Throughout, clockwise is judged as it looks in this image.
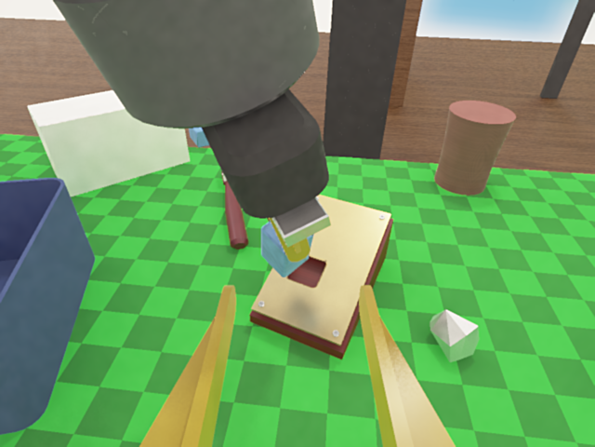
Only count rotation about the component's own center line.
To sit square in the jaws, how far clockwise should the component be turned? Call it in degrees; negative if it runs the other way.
+20
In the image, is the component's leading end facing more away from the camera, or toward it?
Away
